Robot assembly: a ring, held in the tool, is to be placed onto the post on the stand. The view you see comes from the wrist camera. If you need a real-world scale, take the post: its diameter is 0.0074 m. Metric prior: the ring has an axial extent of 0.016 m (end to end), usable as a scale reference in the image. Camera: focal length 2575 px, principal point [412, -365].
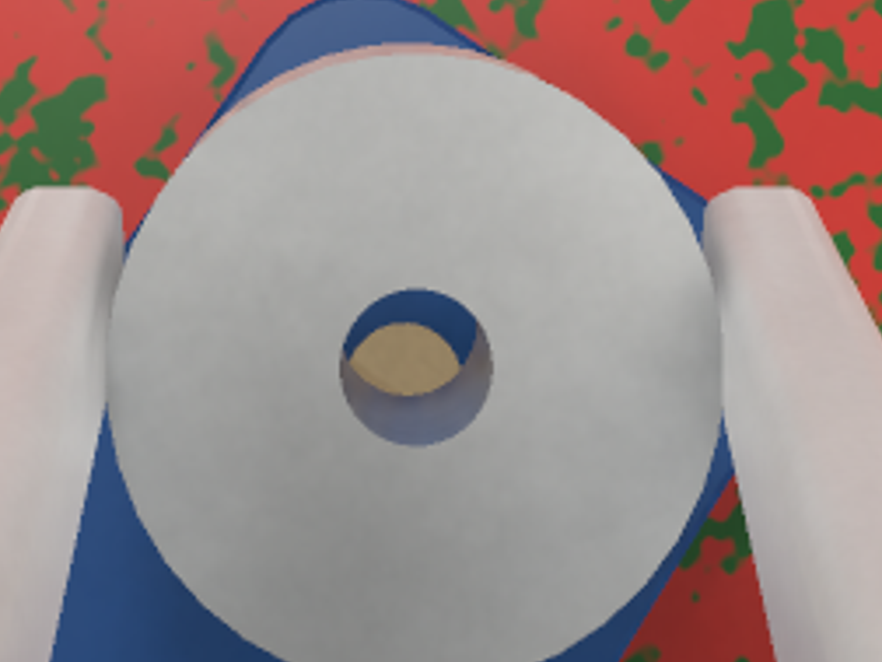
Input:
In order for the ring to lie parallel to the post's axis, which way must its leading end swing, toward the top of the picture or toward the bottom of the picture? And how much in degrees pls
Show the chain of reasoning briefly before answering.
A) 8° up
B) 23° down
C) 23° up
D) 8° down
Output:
Leading end at [407, 324]
10 mm back along its center line: [413, 350]
If it were straight, that would be at [407, 323]
The difference has a component of 26.9 px toward the bottom of the picture
At about 18.86 px/mm, that's 26.9 / 18.86 = 1.4 mm
Its tail end leans asin(1.4 / 10) = 8° that way, so its leading end points toward the top of the picture
Answer: D
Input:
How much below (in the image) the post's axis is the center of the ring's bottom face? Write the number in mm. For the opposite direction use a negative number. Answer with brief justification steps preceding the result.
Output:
Leading end at [407, 324], post at [404, 383]
Gap along the axis ≈ 12.9 mm
Pushed straight on, it lands at [408, 324]
Its miss has a component of 58.2 px toward the top of the picture
Scale that way ≈ 16.37 px/mm
Offset = 58.2 / 16.37 = 3.6 mm
Answer: -3.6
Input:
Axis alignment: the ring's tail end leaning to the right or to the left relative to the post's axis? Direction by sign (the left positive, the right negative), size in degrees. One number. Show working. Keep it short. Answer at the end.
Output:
Leading end at [407, 324]
10 mm back along its center line: [413, 350]
If it were straight, that would be at [407, 323]
The difference has a component of 5.6 px to the right
At about 18.18 px/mm, that's 5.6 / 18.18 = 0.3 mm
Its tail end leans asin(0.3 / 10) = 2° that way, so its leading end points to the left
Answer: -2
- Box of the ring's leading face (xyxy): [130, 44, 683, 611]
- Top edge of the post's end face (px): [404, 323]
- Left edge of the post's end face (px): [346, 383]
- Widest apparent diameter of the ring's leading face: 569 px
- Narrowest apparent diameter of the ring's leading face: 551 px
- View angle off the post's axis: 1°
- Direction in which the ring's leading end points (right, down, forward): [-0.03, 0.12, 0.99]
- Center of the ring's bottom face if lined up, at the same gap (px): [403, 387]
